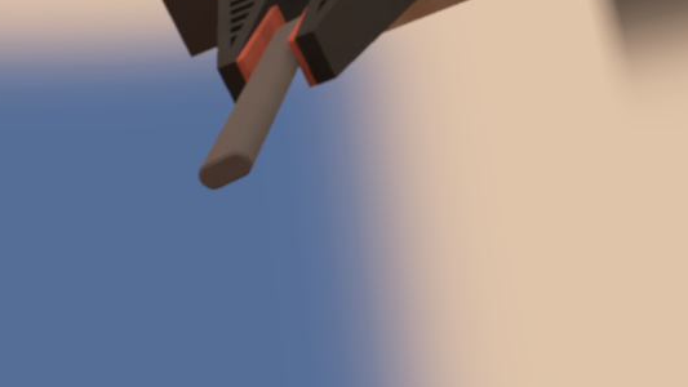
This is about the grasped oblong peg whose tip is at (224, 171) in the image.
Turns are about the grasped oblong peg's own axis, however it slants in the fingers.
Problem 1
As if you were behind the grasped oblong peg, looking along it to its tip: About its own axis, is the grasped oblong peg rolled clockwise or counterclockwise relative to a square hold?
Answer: clockwise
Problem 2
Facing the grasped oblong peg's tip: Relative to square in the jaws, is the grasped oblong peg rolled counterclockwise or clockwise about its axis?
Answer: counterclockwise
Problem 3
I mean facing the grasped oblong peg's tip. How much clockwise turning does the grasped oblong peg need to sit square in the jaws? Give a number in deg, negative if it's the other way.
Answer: 5
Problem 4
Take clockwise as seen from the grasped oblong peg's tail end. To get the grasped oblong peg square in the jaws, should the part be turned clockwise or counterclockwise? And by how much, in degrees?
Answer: counterclockwise, 5°
